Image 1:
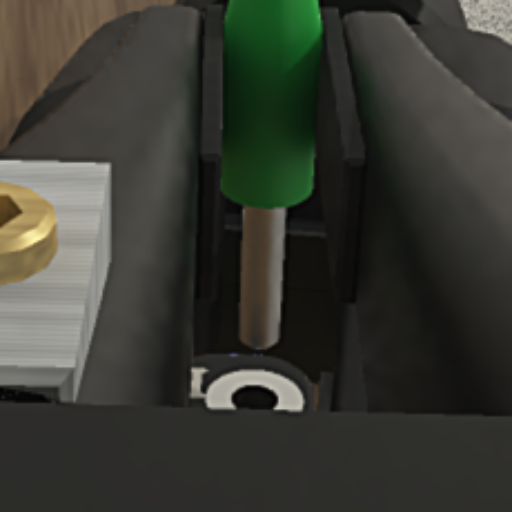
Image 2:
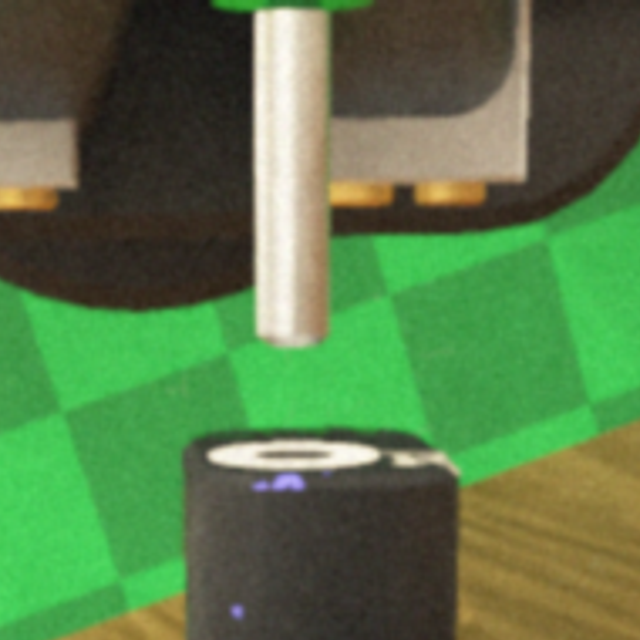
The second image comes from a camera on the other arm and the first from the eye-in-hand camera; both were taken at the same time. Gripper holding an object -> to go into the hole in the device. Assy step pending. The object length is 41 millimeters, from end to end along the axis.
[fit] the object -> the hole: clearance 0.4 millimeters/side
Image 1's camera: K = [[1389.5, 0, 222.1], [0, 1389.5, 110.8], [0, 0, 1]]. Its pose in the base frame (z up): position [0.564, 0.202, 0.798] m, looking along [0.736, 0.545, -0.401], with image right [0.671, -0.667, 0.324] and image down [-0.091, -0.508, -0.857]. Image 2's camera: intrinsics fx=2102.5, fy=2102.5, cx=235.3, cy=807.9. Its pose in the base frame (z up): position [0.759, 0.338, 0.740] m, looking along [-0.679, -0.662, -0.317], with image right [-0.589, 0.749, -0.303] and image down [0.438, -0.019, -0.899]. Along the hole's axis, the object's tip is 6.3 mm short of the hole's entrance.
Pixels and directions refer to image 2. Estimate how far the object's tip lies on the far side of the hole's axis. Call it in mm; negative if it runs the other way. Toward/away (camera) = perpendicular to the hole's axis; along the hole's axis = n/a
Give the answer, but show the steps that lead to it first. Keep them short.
Image 2: leading end at (293, 345), hole at (293, 455)
Image 1: leading end at (258, 340), hole at (254, 399)
Let g be the gap along the axis, d the offset away from image 2's camera, and s the offset to the right in image 2
s ≈ 0.0 mm
In image 2 it looks 6.1 mm out along the axis: 0.99 g + 0.14 d = 6.1
In image 1 it looks 5.7 mm out along the axis: 0.8 g - 0.6 d + 0.05 s = 5.7
Solving: g = 6.3 mm, d = -1.1 mm
=> -1.1

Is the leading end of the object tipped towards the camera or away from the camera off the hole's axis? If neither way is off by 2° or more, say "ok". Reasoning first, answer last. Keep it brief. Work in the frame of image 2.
If it were straight, the object would be seen about 85° from end-on
It's seen about 88° from end-on
Its rear end leans 88 - 85 = 3° away from the camera, so its leading end points towards the camera
=> Towards

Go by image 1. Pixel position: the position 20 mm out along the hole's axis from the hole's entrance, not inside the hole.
(263, 225)

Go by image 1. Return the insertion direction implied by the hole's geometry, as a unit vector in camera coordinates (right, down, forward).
[-0.03, 0.90, 0.42]

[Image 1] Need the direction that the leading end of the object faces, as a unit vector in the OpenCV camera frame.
[-0.02, 0.88, 0.47]

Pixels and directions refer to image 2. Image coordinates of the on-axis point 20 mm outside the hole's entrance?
(293, 85)

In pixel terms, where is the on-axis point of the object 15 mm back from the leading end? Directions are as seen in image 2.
(293, 61)

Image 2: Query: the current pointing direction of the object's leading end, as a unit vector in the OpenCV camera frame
[0.01, 0.97, 0.25]

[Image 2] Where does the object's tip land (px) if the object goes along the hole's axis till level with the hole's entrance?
(293, 458)

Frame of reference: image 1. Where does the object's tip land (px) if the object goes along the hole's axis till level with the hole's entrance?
(256, 392)

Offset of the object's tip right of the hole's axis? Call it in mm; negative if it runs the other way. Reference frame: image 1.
0.1
